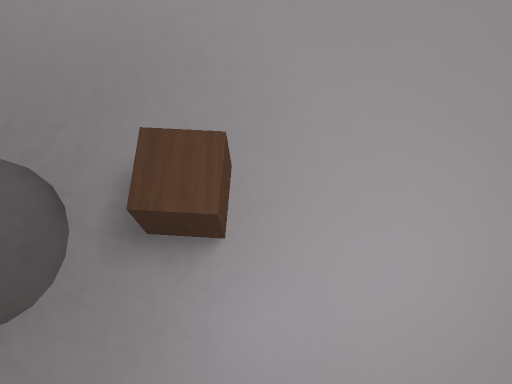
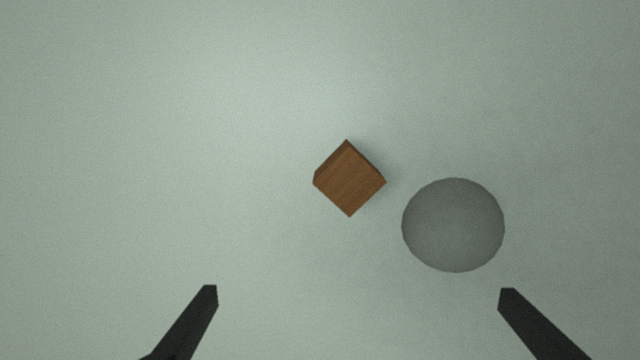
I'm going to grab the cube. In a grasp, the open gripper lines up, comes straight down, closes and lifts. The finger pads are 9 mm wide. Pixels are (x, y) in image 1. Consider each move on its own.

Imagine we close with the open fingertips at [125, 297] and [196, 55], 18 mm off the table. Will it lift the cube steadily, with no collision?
Yes

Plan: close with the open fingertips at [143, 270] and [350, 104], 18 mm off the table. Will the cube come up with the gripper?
No.

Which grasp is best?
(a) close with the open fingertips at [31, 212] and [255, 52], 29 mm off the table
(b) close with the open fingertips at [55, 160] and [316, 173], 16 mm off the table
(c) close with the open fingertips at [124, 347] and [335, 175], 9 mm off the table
(b)

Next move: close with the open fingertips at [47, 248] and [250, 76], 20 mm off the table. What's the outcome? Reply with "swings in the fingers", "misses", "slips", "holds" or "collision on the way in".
slips

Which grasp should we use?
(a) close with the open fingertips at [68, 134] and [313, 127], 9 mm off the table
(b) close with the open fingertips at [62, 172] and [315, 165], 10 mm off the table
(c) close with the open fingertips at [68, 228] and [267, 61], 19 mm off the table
(b)

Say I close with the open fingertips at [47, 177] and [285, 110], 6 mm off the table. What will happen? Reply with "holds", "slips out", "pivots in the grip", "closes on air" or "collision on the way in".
collision on the way in
